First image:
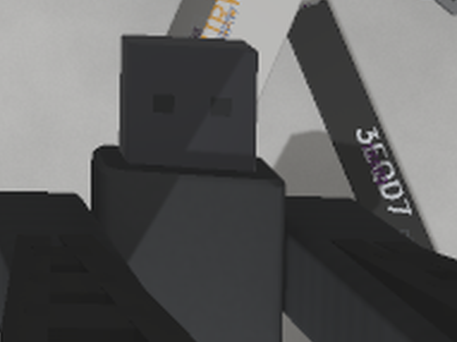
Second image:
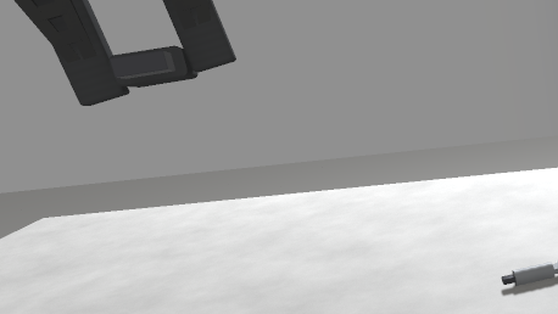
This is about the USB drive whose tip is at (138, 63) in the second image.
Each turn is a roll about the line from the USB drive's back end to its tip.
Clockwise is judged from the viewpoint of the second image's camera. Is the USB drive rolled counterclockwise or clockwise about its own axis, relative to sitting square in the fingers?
clockwise

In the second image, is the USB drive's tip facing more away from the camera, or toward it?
toward

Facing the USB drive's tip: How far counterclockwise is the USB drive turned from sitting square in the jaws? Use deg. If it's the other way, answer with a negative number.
-8

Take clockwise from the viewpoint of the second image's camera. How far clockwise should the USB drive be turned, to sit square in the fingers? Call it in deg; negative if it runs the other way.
-8

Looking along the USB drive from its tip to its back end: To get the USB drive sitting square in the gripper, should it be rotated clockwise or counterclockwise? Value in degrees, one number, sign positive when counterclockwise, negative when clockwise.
+8
